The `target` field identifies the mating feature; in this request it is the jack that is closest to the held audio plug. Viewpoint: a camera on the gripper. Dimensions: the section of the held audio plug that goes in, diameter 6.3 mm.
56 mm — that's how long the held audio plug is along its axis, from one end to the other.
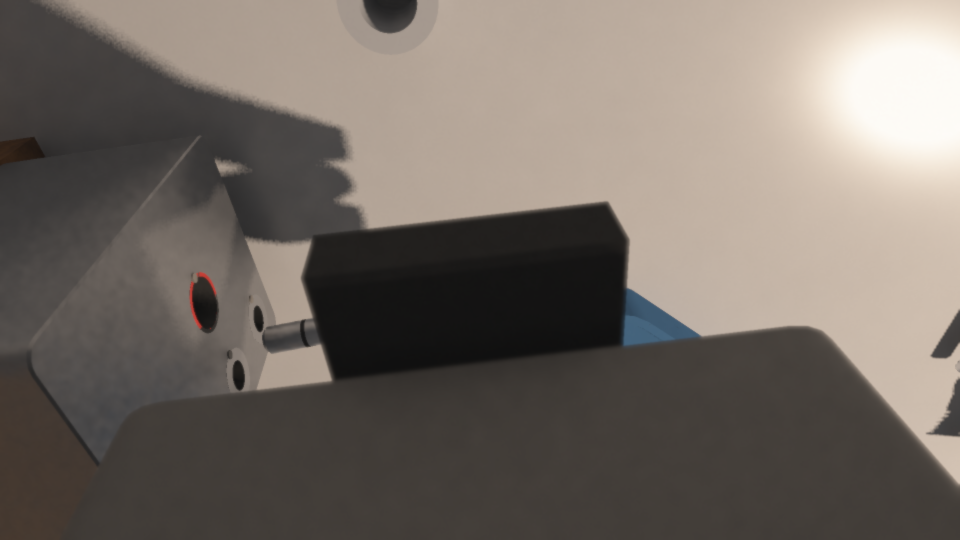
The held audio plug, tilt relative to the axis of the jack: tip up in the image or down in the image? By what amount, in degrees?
Down, 2 deg
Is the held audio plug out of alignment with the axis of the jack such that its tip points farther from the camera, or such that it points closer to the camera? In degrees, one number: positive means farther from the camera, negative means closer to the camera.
1
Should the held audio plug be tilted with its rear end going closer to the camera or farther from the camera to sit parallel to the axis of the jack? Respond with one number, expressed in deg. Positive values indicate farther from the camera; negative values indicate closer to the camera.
1
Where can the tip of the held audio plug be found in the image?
[266, 340]
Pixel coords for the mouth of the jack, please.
[238, 375]
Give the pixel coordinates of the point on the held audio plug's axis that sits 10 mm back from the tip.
[309, 332]
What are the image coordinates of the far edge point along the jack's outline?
[244, 374]
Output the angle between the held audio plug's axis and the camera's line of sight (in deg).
69 deg
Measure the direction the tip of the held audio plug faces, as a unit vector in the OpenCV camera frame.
[-0.98, 0.19, 0.01]
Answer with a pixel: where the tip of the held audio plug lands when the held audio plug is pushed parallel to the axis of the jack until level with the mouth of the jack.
[233, 345]
